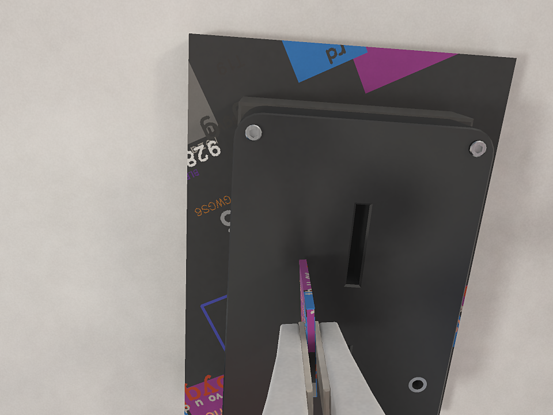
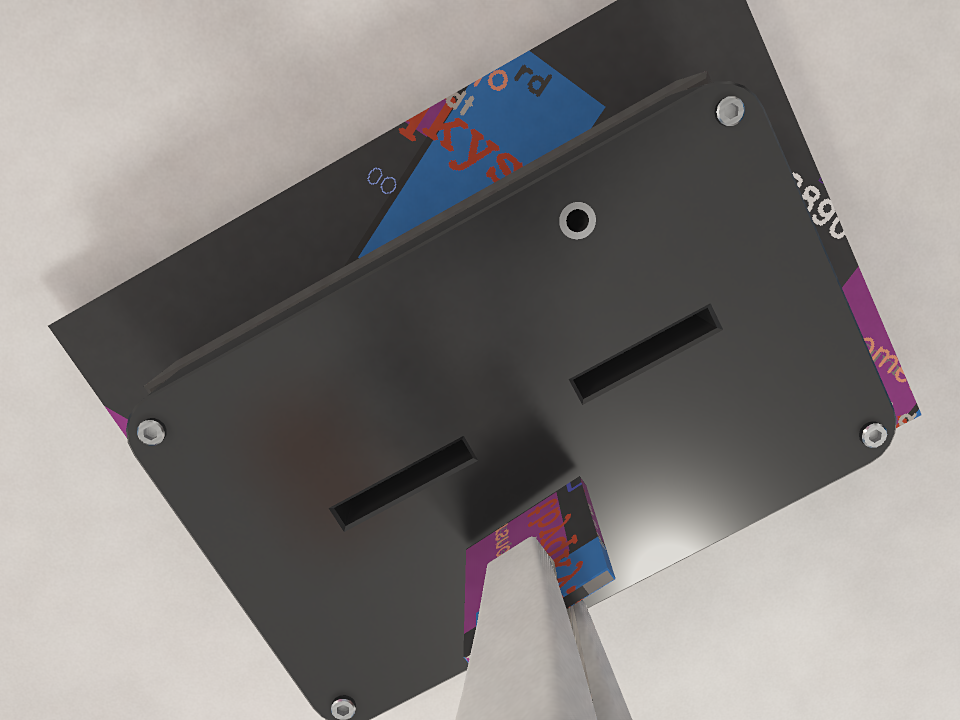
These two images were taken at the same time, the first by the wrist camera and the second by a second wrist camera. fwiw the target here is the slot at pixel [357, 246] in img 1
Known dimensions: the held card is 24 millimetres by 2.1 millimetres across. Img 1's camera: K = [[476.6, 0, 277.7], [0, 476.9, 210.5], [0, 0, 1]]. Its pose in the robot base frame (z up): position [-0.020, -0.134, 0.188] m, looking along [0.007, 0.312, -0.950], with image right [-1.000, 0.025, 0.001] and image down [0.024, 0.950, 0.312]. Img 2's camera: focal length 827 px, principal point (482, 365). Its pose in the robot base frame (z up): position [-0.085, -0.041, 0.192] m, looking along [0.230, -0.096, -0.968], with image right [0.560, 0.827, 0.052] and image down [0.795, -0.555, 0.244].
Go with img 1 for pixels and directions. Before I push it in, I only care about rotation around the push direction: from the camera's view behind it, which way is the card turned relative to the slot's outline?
Counterclockwise
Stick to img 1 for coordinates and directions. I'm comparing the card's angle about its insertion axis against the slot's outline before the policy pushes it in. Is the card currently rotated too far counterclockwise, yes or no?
Yes.
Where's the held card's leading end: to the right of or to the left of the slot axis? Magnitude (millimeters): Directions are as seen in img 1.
left, 19.3 mm
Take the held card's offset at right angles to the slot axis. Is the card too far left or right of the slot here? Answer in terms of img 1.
left
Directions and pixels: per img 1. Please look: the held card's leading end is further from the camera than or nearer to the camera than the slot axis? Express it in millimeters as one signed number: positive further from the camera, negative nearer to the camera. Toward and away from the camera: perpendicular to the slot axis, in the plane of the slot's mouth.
10.6
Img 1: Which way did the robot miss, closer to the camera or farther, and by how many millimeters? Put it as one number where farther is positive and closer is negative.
+10.6 mm
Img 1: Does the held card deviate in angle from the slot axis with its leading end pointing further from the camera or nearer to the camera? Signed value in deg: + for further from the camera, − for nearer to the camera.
3
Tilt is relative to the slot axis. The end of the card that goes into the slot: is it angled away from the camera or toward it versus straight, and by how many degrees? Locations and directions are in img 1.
Away from the camera, 3°
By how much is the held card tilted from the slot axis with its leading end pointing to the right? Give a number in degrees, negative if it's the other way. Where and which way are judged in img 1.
-1
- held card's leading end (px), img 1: (303, 295)
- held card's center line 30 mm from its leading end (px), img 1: (311, 349)
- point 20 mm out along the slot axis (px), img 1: (370, 276)
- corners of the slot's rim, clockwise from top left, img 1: (356, 204), (370, 205), (359, 285), (346, 284)
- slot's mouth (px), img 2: (403, 484)
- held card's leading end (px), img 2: (525, 516)
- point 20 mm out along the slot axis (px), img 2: (397, 534)
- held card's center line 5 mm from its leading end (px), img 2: (527, 529)
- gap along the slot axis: 2.8 mm
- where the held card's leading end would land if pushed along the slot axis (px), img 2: (523, 510)
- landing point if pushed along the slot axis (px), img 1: (303, 291)
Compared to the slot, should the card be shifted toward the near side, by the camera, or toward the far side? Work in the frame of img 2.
Toward the near side, 6.7 mm.
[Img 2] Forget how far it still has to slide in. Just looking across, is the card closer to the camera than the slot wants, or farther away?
farther away
